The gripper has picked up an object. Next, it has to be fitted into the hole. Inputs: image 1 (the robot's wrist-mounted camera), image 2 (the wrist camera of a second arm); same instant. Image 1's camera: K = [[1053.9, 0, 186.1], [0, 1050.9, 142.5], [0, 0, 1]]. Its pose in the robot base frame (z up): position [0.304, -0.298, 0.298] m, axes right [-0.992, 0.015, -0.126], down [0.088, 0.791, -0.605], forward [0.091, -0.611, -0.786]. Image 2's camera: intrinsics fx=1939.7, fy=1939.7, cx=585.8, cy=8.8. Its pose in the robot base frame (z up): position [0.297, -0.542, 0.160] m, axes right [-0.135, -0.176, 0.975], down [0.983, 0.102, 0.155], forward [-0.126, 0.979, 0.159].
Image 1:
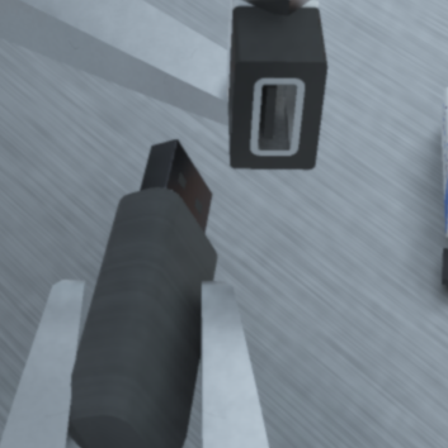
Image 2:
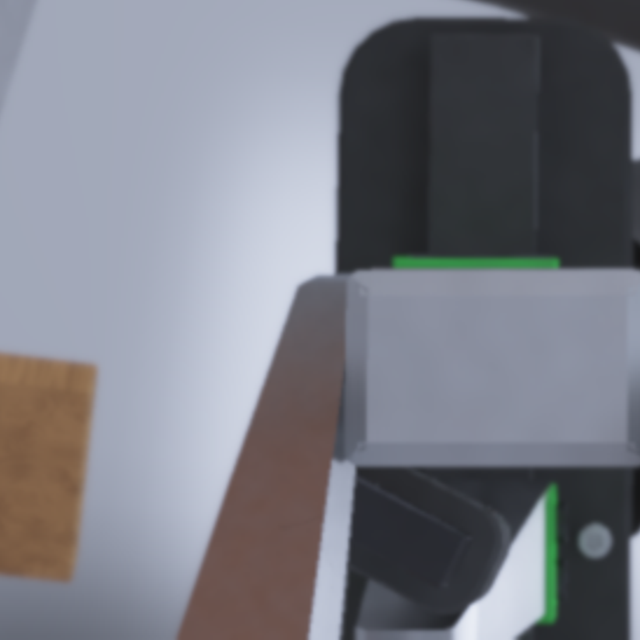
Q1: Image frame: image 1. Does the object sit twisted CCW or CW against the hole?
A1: It sits twisted 26.9° CCW.
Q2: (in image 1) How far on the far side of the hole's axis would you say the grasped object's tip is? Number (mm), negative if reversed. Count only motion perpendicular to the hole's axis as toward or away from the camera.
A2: +8.8
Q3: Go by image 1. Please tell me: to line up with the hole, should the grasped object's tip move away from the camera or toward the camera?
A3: Toward
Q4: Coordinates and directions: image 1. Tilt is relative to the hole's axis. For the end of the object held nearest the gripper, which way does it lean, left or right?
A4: left
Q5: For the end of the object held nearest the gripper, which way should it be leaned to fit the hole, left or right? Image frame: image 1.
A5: right
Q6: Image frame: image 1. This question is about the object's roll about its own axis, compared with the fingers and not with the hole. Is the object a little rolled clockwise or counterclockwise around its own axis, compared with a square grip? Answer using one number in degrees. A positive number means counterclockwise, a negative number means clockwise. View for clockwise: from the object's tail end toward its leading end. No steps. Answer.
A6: +26.7
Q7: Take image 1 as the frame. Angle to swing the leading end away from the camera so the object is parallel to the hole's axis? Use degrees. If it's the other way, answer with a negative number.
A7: 0.0
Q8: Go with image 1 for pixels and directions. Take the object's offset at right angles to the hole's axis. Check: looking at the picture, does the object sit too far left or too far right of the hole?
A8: Too far left
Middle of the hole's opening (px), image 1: [276, 118]
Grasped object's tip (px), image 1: [182, 169]
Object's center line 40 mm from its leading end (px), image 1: [131, 399]
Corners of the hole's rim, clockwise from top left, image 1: [262, 83], [297, 84], [290, 150], [257, 150]
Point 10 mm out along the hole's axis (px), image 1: [280, 166]
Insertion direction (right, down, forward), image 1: [0.01, -0.67, 0.74]
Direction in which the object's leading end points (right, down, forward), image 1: [0.15, -0.67, 0.73]
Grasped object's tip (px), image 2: [385, 525]
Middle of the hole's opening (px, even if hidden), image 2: [511, 351]
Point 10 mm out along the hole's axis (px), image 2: [515, 345]
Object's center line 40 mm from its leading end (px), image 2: [422, 530]
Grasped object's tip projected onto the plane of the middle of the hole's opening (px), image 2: [384, 527]
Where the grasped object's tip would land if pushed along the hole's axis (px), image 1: [182, 166]
